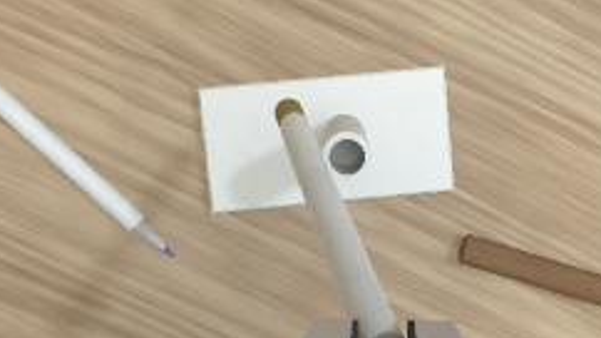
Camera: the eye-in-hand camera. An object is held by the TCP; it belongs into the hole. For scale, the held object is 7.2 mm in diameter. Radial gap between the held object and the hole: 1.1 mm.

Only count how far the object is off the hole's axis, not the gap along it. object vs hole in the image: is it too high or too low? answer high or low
high

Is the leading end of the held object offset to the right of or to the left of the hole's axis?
Left

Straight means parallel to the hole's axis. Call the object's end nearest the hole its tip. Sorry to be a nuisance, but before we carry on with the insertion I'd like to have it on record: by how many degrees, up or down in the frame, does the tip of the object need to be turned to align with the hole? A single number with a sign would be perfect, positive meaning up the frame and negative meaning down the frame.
-13.4°

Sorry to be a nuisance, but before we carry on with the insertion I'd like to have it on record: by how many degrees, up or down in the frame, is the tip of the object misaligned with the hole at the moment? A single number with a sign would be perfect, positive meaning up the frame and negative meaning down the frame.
+13.4°

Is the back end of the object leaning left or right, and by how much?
Right, 9.0°

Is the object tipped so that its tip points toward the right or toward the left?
Its tip points toward the left.

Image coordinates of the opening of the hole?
[347, 157]

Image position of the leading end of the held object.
[287, 110]

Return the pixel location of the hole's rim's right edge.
[365, 156]

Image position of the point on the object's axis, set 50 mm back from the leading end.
[316, 181]

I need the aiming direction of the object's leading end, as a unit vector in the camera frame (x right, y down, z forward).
[-0.20, -0.36, 0.91]

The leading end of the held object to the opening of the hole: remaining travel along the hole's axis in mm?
Unclear from nearly end-on: roughly 0 to 18 mm. A side view would help.

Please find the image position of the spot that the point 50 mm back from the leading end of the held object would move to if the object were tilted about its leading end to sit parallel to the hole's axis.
[277, 127]

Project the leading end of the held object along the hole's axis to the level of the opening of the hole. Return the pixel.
[288, 110]

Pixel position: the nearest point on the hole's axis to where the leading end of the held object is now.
[347, 157]
